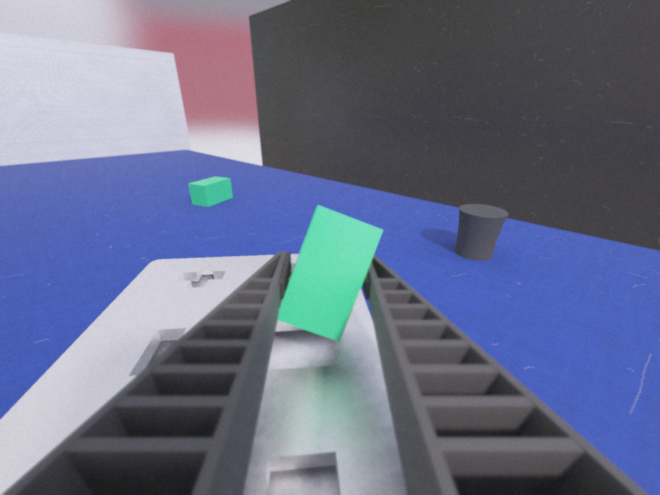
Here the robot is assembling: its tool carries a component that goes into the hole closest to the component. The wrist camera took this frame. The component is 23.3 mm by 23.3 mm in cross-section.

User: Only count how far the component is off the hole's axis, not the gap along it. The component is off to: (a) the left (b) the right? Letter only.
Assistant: b
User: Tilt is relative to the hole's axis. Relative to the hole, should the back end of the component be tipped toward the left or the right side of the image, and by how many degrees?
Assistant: Toward the left side, 22 degrees
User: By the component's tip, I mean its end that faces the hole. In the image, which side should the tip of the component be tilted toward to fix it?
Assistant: Right
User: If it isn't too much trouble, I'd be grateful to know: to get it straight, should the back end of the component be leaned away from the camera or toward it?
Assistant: Toward
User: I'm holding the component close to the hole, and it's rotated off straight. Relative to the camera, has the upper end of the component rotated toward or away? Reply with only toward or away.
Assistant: away
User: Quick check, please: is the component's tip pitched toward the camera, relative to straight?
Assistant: Yes
